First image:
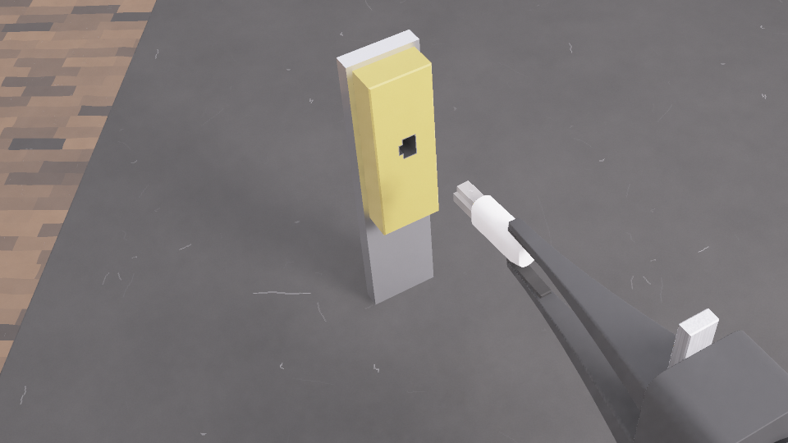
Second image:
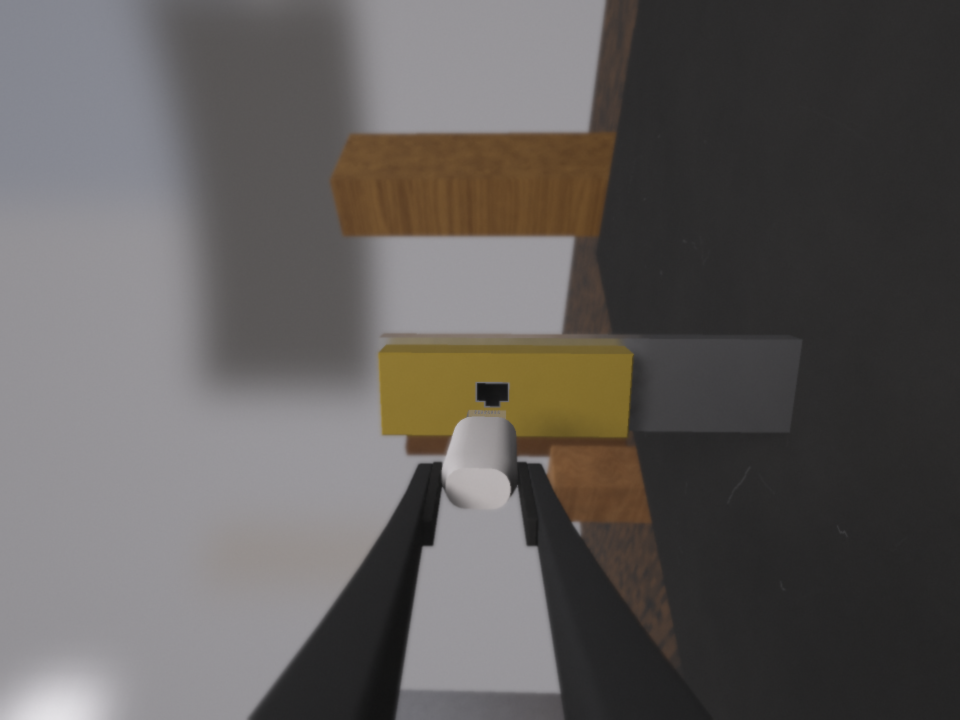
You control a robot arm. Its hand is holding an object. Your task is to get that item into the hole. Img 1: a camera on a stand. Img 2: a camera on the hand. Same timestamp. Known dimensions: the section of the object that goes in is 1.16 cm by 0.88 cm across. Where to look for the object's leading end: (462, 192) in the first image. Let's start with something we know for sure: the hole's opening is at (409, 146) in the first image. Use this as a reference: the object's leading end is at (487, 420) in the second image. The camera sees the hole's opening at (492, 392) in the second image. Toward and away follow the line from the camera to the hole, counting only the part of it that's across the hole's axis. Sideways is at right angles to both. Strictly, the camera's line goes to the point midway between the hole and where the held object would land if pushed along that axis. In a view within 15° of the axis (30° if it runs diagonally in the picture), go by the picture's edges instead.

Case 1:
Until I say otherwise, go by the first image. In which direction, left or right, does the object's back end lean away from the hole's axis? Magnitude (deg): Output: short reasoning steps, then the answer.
Leading end at (462, 192)
30 mm back along its center line: (500, 228)
If it were straight, that would be at (498, 230)
The difference has a component of 3.2 px right
At about 2.24 px/mm, that's 3.2 / 2.24 = 1.4 mm
Its back end leans asin(1.4 / 30) = 3° that way, so its leading end points left
So: 3 degrees right

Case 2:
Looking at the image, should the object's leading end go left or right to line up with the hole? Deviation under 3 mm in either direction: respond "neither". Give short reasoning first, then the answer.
Leading end at (462, 192), hole at (409, 146)
Gap along the axis ≈ 43.2 mm
Pushed straight in, it lands at (415, 141)
Its miss has a component of 7.9 px right
Scale that way ≈ 2.03 px/mm
Offset = 7.9 / 2.03 = 3.9 mm
So: Left

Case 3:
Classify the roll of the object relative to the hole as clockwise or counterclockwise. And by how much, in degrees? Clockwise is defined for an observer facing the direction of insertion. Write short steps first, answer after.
Across its leading end, its midline runs from (454, 196) to (470, 188)
Matched to the hole, that would run from (454, 196) to (470, 188)
So it's rolled about 0°
So: 0 degrees

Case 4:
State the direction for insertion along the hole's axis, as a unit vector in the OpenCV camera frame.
[-0.49, -0.60, 0.63]

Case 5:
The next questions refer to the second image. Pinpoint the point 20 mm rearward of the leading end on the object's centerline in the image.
(484, 442)

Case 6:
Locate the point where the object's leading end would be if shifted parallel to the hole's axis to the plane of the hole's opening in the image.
(489, 382)
